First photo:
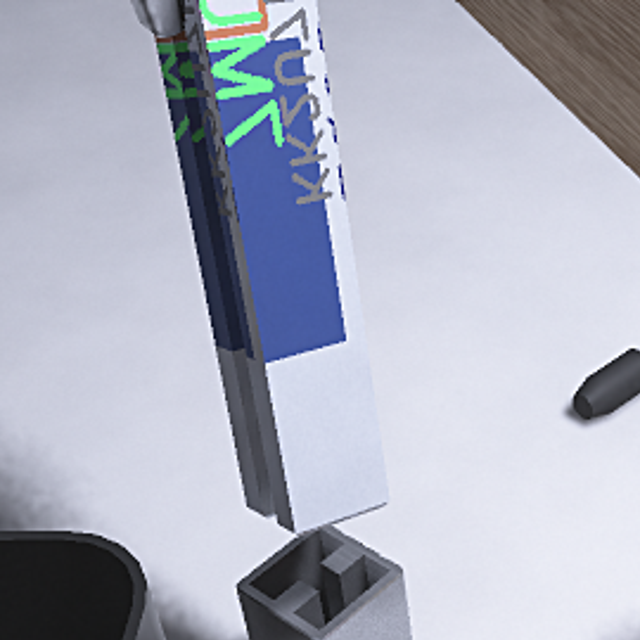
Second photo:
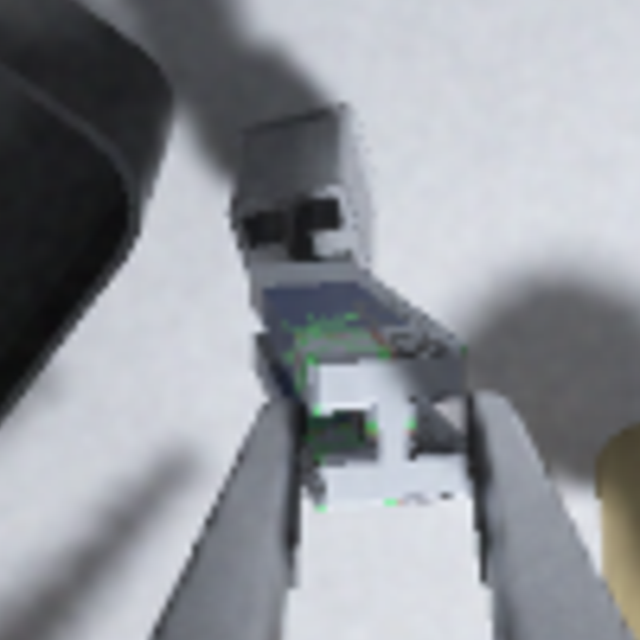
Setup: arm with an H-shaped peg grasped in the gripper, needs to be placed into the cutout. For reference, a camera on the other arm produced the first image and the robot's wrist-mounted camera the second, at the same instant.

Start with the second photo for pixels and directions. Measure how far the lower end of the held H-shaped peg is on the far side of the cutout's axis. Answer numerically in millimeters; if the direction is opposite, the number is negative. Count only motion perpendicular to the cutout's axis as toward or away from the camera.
4

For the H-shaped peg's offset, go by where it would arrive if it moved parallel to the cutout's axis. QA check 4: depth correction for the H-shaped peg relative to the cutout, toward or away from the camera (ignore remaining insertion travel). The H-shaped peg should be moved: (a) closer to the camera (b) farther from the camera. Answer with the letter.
a

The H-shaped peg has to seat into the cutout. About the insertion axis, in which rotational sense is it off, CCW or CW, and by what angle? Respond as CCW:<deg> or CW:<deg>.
CW:12.9

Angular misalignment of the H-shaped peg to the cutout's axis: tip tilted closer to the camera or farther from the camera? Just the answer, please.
Farther

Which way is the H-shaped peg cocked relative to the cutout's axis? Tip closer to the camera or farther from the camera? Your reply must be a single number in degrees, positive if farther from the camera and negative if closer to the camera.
20.3

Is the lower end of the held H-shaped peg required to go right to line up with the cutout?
No

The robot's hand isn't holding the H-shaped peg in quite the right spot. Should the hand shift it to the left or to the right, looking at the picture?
It should shift it to the left.

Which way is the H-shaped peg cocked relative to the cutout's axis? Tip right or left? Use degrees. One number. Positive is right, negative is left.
-7.1
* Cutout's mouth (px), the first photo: (319, 577)
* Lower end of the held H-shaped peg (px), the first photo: (318, 509)
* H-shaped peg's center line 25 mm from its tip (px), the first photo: (297, 386)
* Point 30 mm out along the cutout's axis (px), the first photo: (298, 469)
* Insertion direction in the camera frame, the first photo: [0.05, 0.70, 0.72]
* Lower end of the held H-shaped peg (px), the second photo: (301, 313)
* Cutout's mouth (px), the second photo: (301, 249)
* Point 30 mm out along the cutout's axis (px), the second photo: (294, 316)
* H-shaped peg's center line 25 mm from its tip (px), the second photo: (317, 333)
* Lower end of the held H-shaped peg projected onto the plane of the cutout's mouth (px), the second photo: (305, 265)
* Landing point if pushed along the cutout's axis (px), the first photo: (332, 585)
